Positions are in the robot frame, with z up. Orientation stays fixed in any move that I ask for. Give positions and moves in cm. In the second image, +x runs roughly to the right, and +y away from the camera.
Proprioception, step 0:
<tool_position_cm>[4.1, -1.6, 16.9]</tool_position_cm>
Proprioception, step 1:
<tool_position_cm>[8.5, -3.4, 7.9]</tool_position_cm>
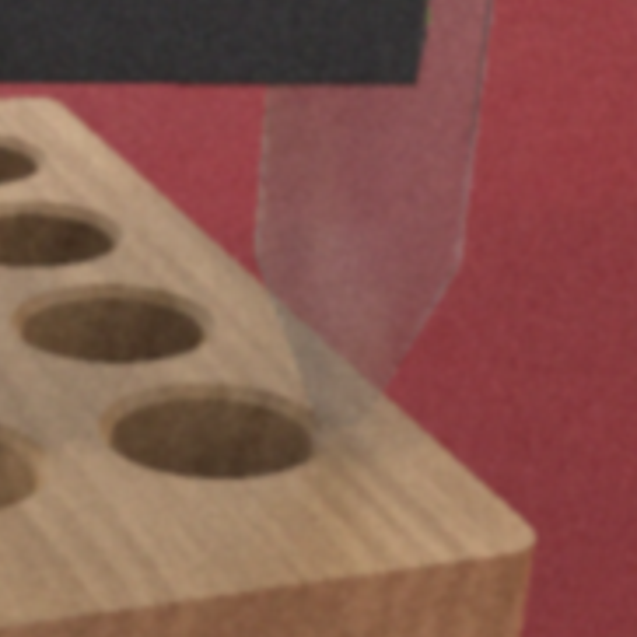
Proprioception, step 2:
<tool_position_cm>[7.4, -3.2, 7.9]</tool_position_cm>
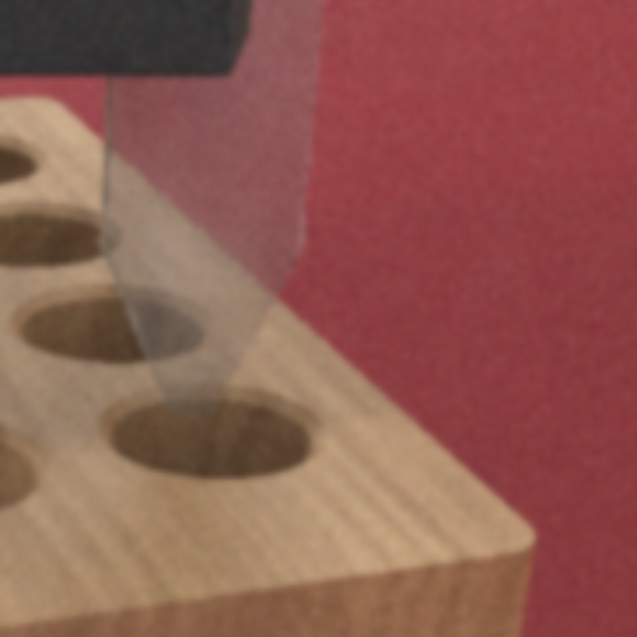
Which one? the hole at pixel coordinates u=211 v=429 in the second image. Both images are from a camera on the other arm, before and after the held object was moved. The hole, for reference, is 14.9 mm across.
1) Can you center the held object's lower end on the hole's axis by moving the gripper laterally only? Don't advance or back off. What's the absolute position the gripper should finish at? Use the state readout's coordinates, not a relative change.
[7.6, -3.2, 7.9]

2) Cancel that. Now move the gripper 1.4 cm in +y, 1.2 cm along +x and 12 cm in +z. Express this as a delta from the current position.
[1.2, 1.4, 12.0]

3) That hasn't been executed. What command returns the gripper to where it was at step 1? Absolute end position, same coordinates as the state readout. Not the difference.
[8.5, -3.4, 7.9]
